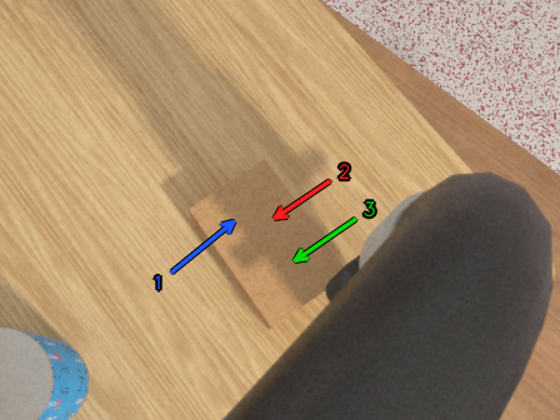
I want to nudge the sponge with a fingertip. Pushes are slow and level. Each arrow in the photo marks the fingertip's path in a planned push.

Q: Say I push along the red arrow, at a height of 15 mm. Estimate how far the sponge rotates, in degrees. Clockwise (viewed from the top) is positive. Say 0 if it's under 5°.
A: -13
